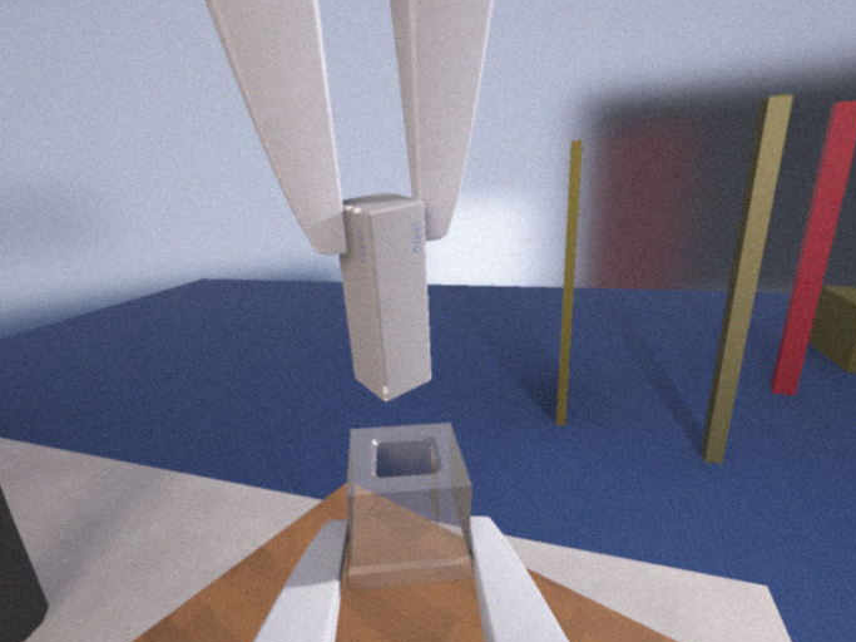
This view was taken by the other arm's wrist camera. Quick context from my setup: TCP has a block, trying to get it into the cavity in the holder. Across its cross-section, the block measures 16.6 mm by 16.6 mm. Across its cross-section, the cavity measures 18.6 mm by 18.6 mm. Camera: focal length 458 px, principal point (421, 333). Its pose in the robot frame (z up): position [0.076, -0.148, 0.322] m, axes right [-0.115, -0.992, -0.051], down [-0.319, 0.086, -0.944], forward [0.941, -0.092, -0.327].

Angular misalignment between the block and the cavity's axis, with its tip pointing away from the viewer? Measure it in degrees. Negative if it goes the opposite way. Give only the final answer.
9

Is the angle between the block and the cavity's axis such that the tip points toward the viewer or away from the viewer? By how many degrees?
away, 9°

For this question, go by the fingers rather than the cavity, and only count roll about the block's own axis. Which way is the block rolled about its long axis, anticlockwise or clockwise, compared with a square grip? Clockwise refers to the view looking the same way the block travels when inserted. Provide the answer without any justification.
anticlockwise

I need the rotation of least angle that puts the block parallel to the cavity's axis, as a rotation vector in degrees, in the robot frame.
[3, 9, 0]

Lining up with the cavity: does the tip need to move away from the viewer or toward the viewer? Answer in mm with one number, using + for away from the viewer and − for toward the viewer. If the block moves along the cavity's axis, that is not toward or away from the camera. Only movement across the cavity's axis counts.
0.2

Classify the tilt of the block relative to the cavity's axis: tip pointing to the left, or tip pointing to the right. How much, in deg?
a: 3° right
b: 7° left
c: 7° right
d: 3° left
a

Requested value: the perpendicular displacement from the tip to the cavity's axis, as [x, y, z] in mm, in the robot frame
[0.0, -3.1, -0.1]

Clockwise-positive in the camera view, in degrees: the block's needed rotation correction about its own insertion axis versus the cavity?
31°

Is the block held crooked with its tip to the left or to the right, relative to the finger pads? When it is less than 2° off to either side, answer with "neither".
neither

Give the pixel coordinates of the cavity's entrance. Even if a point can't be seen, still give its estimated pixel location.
(405, 454)

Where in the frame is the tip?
(392, 379)

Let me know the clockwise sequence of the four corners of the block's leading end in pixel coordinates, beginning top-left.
(356, 378), (399, 359), (430, 380), (385, 402)

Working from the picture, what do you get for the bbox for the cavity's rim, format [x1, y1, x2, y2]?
[374, 436, 439, 475]

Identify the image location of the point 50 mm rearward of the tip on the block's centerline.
(377, 204)

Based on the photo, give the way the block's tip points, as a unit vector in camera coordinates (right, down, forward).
[0.04, 0.88, 0.47]

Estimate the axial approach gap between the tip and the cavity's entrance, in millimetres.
25.6 mm

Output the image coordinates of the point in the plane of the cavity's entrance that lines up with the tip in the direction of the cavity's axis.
(394, 455)
